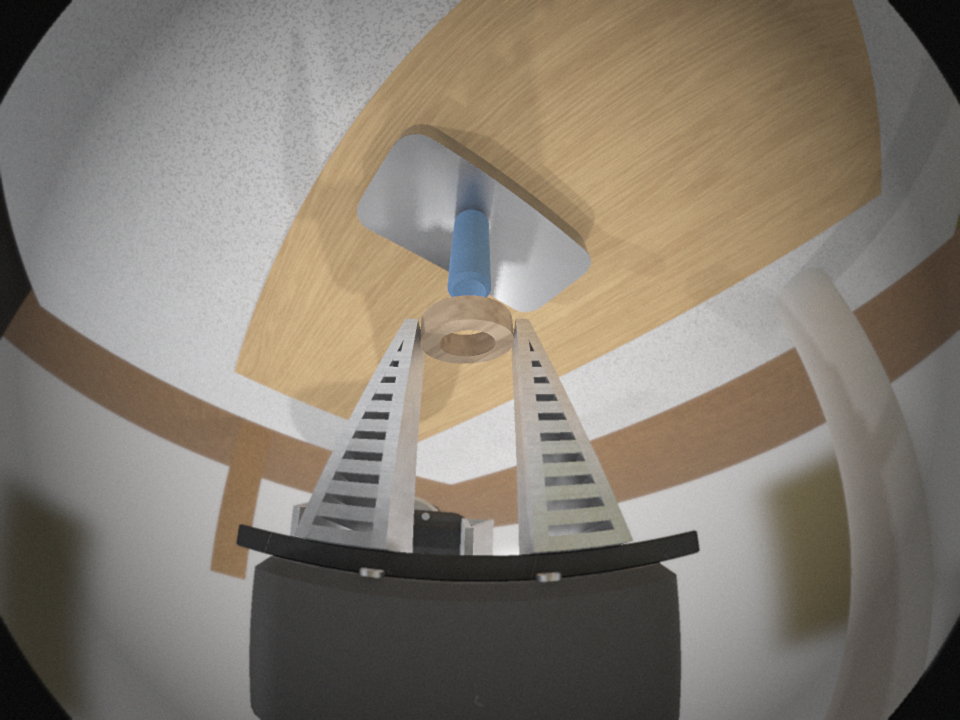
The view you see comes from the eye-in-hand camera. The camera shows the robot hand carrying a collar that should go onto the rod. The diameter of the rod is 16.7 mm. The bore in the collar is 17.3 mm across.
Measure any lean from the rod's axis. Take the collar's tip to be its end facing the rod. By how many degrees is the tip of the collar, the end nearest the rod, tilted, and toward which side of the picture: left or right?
3° to the left
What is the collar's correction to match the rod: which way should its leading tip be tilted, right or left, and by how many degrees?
Right, 3 degrees
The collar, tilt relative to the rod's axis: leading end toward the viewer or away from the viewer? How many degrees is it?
11° toward
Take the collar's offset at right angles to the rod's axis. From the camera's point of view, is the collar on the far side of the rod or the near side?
The near side
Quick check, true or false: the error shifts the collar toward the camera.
True
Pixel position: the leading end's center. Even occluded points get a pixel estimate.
(466, 321)
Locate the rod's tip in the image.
(469, 291)
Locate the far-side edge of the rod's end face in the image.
(468, 303)
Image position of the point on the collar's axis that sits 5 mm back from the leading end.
(467, 335)
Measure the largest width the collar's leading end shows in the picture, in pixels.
90
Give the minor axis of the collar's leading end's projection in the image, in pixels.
48
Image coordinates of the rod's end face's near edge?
(469, 279)
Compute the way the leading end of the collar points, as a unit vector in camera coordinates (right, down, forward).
[-0.05, -0.91, 0.42]
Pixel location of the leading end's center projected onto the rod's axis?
(467, 335)
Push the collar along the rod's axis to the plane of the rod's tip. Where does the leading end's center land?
(468, 277)
